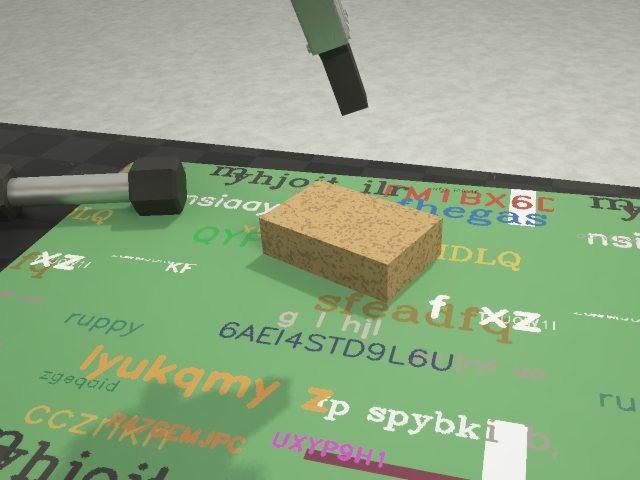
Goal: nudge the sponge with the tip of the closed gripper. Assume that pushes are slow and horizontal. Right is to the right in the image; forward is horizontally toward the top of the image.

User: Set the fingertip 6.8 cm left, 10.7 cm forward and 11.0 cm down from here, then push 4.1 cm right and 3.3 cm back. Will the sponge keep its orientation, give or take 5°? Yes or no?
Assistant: Yes
